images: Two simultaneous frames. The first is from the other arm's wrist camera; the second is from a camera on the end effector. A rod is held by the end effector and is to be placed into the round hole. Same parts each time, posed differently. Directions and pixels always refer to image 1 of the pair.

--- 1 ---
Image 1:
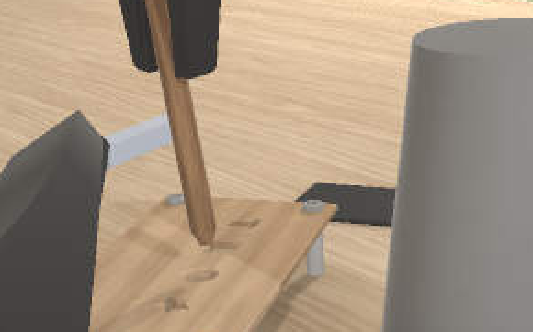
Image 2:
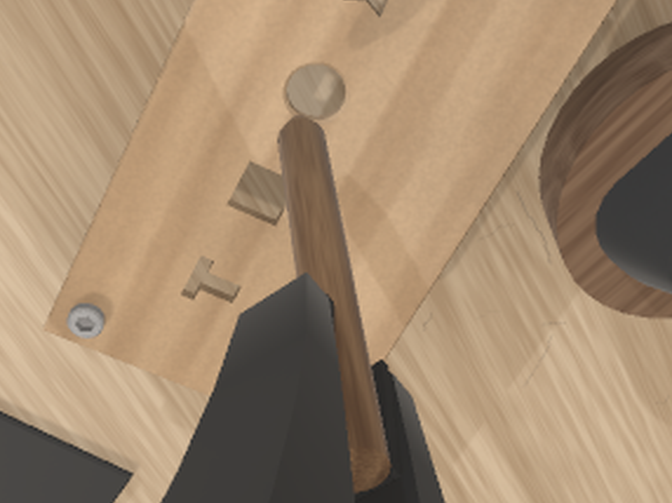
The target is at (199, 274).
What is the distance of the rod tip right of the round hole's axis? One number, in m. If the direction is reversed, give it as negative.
0.0023

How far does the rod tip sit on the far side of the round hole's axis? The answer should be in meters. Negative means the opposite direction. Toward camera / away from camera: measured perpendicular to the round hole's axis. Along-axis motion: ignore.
0.0018

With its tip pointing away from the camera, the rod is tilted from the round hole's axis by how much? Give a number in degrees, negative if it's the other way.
-8.6

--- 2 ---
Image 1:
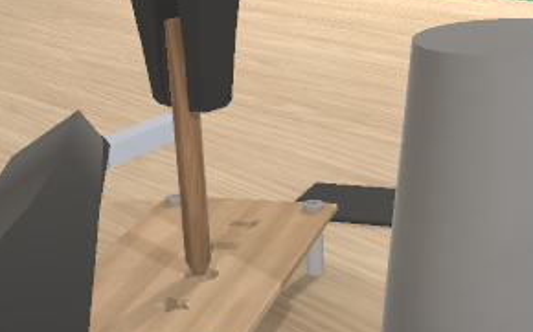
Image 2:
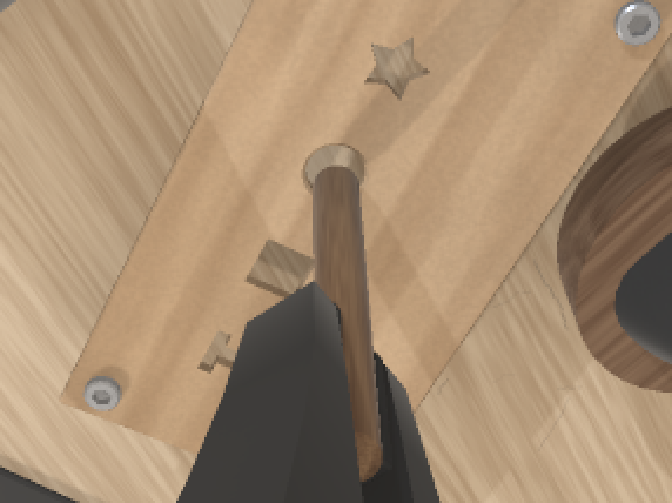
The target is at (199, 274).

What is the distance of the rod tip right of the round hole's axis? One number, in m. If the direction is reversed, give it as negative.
0.0000

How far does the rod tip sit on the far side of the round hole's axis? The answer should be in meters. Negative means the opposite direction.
0.0000

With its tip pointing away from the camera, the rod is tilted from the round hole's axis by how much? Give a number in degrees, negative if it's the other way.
0.0

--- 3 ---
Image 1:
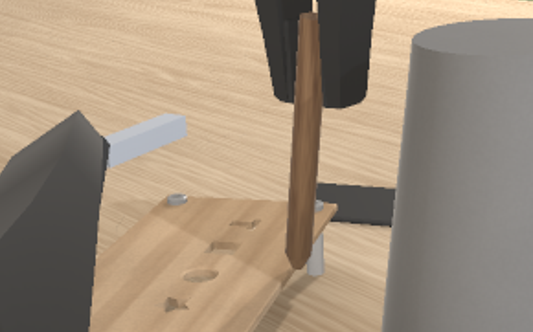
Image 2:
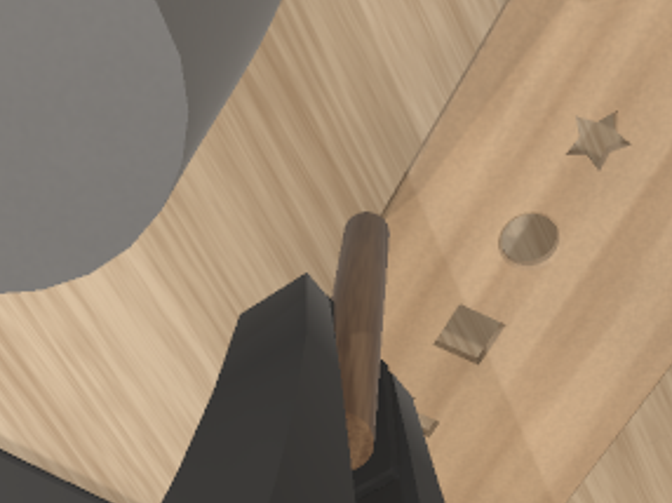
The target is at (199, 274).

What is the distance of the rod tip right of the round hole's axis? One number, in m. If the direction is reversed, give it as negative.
0.0239

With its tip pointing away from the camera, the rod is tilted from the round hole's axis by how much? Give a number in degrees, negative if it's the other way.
5.5

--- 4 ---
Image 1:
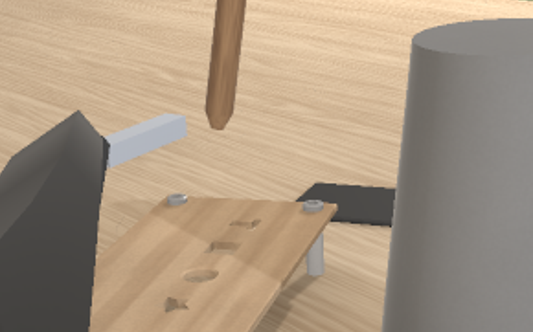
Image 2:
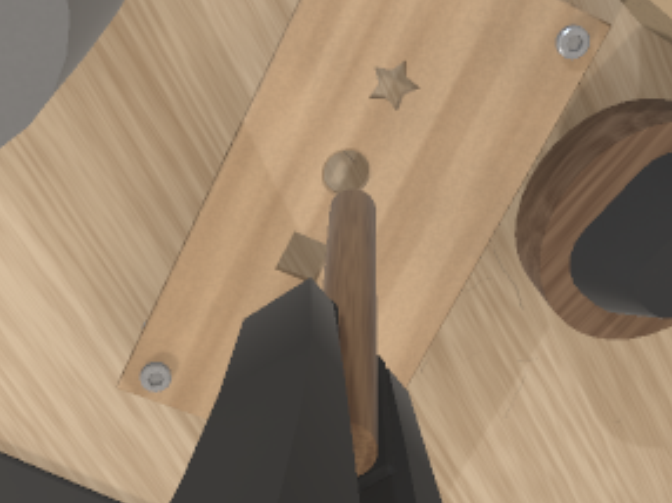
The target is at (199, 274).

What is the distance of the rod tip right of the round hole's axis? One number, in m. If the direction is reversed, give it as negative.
0.0067

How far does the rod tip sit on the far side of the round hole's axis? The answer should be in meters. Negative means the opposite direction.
-0.0092

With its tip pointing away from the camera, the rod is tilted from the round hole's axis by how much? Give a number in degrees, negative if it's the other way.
-3.0

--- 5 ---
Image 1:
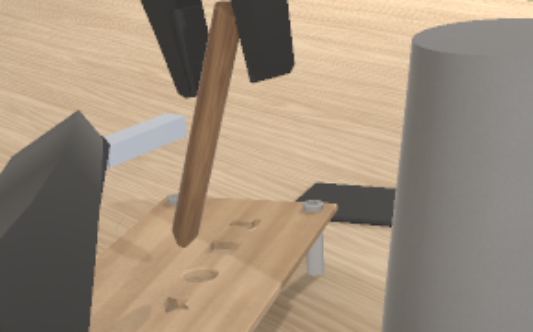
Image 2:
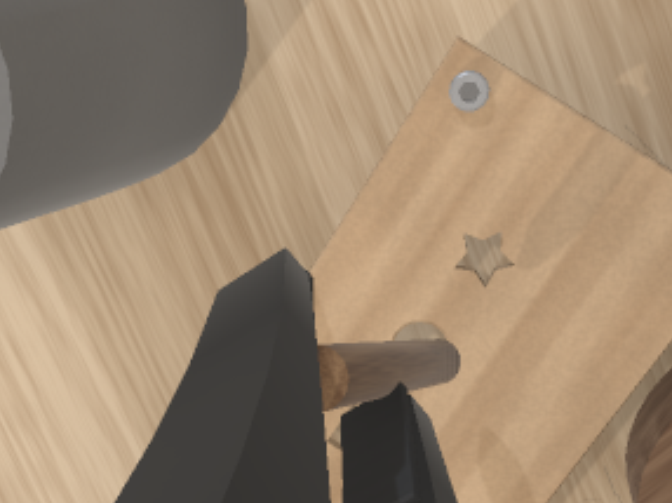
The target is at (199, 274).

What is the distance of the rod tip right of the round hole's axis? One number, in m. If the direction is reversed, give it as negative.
-0.0034

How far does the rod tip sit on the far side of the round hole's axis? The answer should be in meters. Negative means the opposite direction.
-0.0024

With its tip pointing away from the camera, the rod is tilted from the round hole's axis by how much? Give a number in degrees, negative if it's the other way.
17.1
